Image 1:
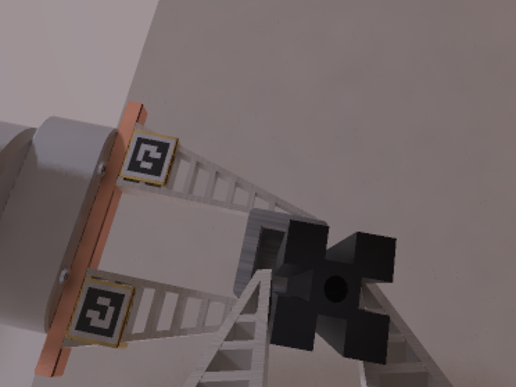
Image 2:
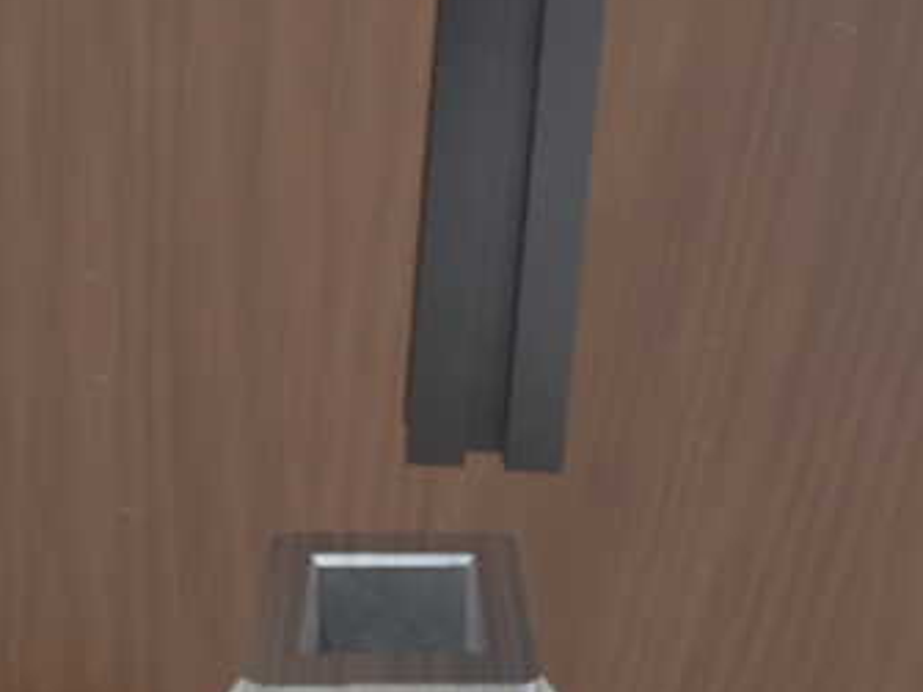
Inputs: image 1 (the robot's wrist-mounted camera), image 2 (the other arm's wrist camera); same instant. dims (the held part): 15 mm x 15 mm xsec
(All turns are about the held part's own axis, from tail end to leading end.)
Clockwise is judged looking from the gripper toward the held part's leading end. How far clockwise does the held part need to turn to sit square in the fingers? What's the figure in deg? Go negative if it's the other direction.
-11.4
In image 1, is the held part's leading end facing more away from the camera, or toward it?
away
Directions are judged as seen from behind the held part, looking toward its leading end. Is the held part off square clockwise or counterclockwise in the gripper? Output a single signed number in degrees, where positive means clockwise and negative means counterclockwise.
11.4
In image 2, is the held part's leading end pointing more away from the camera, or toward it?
away
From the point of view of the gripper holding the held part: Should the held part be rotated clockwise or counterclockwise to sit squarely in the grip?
counterclockwise
